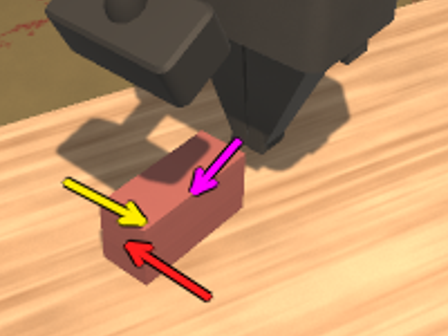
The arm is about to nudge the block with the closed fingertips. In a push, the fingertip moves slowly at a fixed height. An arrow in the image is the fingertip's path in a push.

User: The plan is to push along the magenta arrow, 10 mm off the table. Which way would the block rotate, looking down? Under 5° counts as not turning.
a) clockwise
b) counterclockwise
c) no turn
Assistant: c
